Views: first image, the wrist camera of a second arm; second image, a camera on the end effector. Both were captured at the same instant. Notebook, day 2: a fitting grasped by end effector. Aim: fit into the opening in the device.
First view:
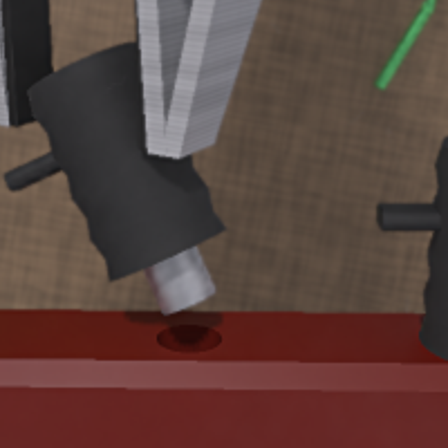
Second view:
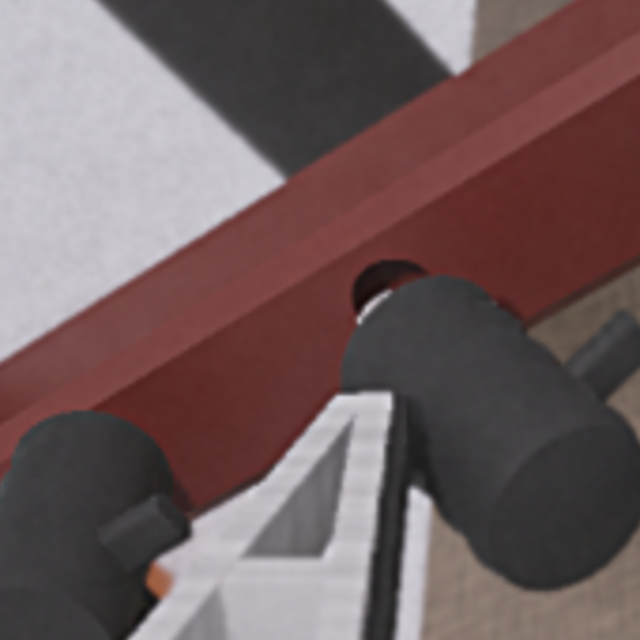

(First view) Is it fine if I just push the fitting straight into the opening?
Not yet. Tilt the fitting's tail end 25° right and 17° towards the camera, pivoting on its leading end. Then push it straight in.
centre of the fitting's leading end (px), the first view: (190, 303)
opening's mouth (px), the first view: (189, 338)
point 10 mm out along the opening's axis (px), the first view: (189, 249)
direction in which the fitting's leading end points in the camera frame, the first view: [0.41, 0.91, 0.06]
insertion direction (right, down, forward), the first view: [0.00, 0.93, 0.37]
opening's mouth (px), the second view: (395, 297)
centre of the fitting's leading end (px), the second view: (390, 324)
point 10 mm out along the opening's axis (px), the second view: (387, 368)
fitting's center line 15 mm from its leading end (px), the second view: (486, 421)
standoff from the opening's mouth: 4.1 mm
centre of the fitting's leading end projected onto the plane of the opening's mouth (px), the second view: (394, 297)
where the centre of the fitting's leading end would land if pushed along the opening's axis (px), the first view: (189, 338)
